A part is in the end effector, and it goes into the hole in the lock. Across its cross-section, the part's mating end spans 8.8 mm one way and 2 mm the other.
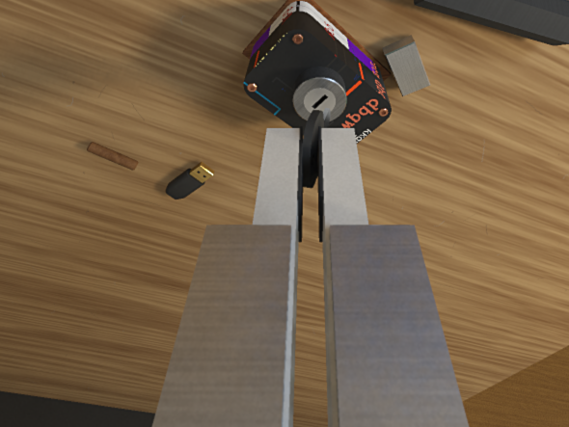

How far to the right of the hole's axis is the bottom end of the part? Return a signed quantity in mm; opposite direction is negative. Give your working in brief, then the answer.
Tip at (328, 114), hole at (319, 101)
Gap along the axis ≈ 6.8 mm
Pushed straight in, it lands at (327, 106)
Its miss has a component of 7.6 px right
Scale that way ≈ 2.16 px/mm
Offset = 7.6 / 2.16 = 3.5 mm
=> 3.5
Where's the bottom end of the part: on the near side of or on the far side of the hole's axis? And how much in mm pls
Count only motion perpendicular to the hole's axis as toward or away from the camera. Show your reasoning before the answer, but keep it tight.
Tip at (328, 114), hole at (319, 101)
Gap along the axis ≈ 6.8 mm
Pushed straight in, it lands at (327, 106)
Its miss has a component of 5.2 px to the far side
Scale that way ≈ 1.83 px/mm
Offset = 5.2 / 1.83 = 2.8 mm
=> Far side, 2.8 mm
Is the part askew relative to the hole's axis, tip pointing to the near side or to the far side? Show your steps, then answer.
Tip at (328, 114)
30 mm back along its center line: (315, 143)
If it were straight, that would be at (330, 158)
The difference has a component of 13.2 px to the near side
At about 2.0 px/mm, that's 13.2 / 2.0 = 6.6 mm
Its back end leans asin(6.6 / 30) = 13° that way, so its tip points to the far side
=> Far side
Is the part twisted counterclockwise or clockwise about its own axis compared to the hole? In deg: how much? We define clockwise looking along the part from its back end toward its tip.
Counterclockwise, 43 degrees
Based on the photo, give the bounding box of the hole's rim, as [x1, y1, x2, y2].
[311, 94, 328, 109]
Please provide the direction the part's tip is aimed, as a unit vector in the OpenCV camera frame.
[0.20, -0.43, 0.88]
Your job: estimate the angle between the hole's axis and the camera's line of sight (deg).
32 degrees
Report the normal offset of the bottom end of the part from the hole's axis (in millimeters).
4.5 mm
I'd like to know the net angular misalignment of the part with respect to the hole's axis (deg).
17 degrees
